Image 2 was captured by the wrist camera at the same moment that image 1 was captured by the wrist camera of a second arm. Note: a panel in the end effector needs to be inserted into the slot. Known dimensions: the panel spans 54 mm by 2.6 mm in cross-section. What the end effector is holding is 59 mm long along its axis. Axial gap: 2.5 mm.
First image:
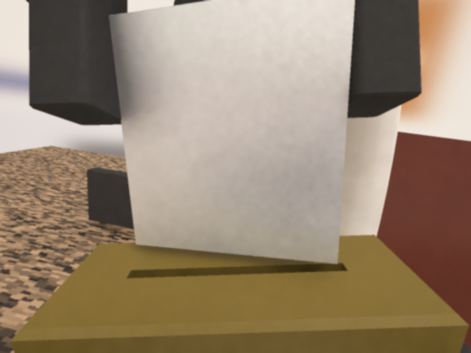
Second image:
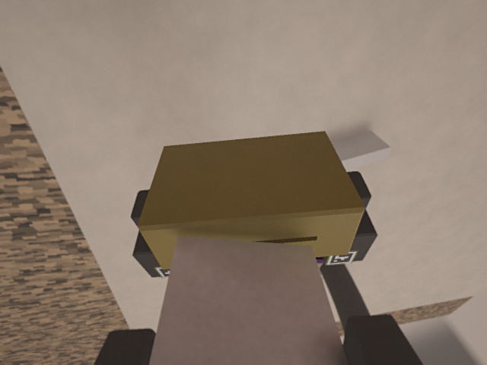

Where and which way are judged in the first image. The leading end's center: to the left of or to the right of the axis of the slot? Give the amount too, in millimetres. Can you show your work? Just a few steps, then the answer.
Leading end at (228, 251), slot at (237, 270)
Gap along the axis ≈ 2.5 mm
Pushed straight in, it lands at (228, 259)
Its miss has a component of 7.9 px to the left
Scale that way ≈ 3.84 px/mm
Offset = 7.9 / 3.84 = 2.1 mm
Answer: 2.1 mm left
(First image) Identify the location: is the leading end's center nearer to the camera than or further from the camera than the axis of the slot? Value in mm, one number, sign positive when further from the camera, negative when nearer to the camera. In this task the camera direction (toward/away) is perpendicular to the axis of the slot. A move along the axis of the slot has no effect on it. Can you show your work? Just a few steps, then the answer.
The first image: leading end at (228, 251), slot at (237, 270)
The second image: leading end at (246, 242), slot at (251, 243)
Let g be the gap along the axis, d the offset away from the first image's camera, and s the offset to the right in the first image
s ≈ -2.1 mm
In the first image it looks 4.8 mm out along the axis: 0.78 g + 0.62 d + 0.01 s = 4.8
In the second image it looks -0.4 mm out along the axis: 0.83 g - 0.56 d - 0.02 s = -0.4
Solving: g = 2.5 mm, d = 4.6 mm
Answer: 4.6
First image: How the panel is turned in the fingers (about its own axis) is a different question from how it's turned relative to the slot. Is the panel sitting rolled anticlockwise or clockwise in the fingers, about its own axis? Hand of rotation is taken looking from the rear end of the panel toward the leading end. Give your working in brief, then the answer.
Across its leading end, its midline runs from (138, 242) to (336, 261)
Square in the fingers, that would run from (128, 252) to (331, 250)
So it's rolled about 11° clockwise
Answer: Clockwise
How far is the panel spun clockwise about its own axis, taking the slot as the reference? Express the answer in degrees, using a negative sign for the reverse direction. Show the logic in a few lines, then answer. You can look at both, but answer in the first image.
Across its leading end, its midline runs from (138, 242) to (336, 261)
Matched to the slot, that would run from (126, 254) to (329, 248)
So it's rolled about 14° clockwise
Answer: 14
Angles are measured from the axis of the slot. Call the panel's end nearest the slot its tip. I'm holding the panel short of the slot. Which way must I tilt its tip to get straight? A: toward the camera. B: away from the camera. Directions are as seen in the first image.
B
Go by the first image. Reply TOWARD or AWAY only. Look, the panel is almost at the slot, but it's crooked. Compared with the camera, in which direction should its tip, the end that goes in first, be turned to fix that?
AWAY
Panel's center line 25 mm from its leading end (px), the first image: (224, 158)
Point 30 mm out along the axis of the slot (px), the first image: (233, 153)
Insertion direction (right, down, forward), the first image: [0.03, 0.95, 0.30]
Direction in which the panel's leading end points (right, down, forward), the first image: [0.03, 0.98, 0.21]
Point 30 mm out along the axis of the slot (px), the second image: (257, 320)
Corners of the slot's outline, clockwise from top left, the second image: (186, 246), (317, 236), (316, 240), (188, 251)
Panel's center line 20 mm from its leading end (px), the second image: (248, 289)
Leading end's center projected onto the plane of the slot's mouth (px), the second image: (245, 237)
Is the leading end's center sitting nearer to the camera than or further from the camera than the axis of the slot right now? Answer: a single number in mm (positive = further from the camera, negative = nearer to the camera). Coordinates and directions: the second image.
-4.5
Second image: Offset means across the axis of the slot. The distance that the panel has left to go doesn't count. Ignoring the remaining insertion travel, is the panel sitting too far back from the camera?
No.
